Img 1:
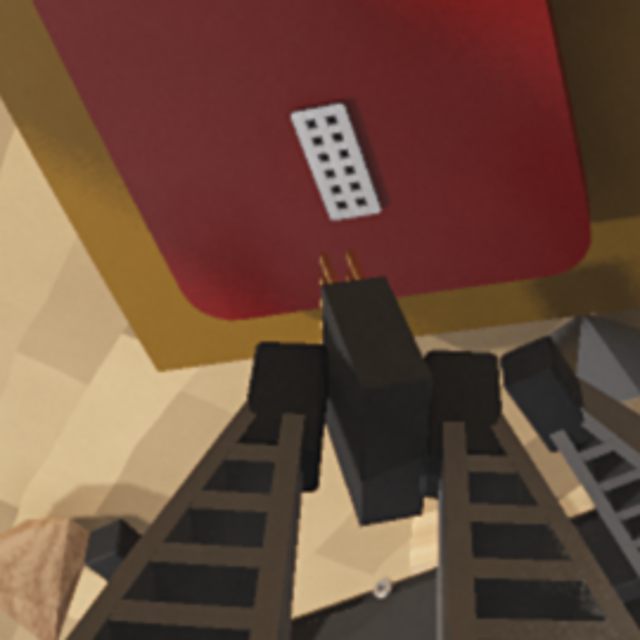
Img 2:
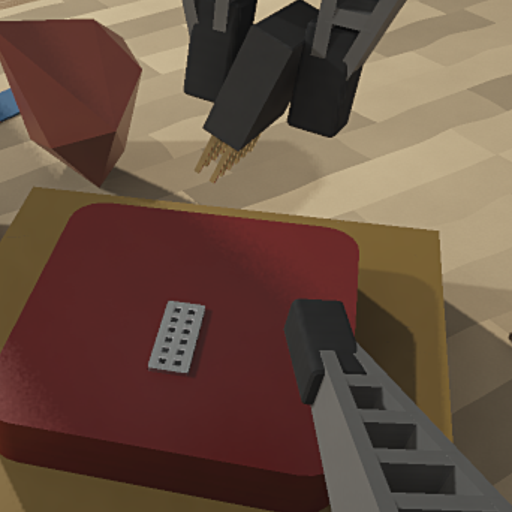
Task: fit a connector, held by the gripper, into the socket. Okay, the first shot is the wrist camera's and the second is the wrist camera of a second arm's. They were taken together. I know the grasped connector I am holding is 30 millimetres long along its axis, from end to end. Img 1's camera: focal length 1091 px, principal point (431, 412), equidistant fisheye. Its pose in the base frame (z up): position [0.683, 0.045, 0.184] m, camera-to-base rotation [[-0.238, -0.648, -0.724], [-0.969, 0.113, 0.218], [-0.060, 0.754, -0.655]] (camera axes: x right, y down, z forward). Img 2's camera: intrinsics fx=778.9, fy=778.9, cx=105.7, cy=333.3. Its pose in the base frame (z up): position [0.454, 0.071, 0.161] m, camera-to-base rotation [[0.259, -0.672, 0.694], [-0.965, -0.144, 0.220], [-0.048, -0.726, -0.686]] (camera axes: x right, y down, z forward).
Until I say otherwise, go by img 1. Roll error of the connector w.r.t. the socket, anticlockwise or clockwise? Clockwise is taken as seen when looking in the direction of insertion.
clockwise

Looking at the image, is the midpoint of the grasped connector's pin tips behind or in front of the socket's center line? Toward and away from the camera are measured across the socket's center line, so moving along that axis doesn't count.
in front

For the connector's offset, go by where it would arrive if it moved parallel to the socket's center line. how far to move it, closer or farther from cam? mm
farther, 8.8 mm

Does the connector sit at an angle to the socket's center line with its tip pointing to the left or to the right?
left

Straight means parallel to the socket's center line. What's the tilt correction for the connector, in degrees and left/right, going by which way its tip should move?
18° right

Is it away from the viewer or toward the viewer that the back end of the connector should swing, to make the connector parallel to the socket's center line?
away

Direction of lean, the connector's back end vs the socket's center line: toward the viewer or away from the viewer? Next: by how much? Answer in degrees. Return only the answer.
11° toward

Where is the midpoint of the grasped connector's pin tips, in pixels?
(336, 308)

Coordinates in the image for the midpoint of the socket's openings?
(336, 164)

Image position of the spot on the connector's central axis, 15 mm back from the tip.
(363, 378)

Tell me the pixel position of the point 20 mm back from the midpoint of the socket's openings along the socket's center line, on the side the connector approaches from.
(320, 239)

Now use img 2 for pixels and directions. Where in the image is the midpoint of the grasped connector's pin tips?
(224, 160)

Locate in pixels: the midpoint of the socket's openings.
(177, 335)

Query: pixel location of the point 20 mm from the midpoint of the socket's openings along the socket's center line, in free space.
(178, 267)

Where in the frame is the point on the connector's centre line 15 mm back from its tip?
(258, 95)

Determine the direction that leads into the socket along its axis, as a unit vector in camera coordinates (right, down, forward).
[0.05, 0.73, 0.69]

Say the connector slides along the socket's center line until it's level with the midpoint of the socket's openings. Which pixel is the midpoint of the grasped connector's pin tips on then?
(213, 322)

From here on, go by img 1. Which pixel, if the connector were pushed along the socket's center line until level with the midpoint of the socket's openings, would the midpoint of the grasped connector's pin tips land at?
(369, 127)

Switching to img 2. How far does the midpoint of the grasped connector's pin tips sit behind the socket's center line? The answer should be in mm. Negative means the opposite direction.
5.0

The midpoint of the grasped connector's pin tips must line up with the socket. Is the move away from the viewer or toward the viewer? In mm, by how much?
5.0 mm toward
